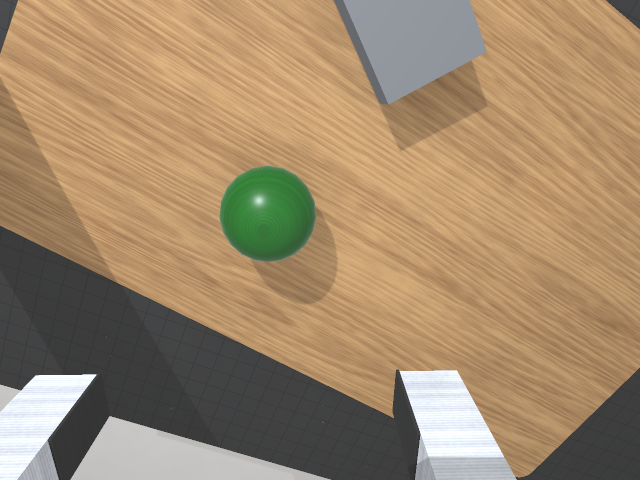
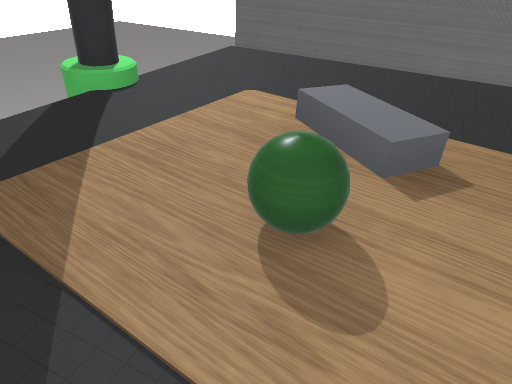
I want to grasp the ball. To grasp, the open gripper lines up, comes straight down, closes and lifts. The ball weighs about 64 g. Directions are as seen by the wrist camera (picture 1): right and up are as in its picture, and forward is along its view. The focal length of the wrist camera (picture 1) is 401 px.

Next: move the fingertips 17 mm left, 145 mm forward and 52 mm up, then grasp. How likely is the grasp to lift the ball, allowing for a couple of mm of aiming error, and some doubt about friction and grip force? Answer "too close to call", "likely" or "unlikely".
likely

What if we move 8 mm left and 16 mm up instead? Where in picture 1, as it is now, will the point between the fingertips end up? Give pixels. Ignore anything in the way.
[219, 325]

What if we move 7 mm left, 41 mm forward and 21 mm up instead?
[250, 287]

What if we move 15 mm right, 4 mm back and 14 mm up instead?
[312, 338]

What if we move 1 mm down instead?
[251, 397]

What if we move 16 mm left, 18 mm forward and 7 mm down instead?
[207, 391]

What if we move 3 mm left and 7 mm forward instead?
[243, 382]

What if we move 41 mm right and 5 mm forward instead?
[416, 384]
